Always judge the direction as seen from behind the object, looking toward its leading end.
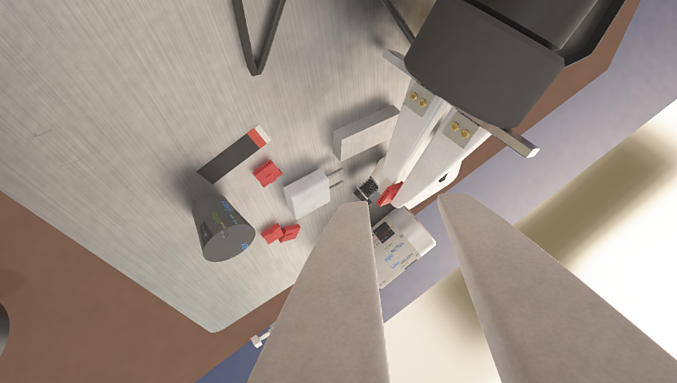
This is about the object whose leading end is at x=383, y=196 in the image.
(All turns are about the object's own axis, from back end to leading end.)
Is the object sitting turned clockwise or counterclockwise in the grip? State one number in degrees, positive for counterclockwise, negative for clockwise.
6
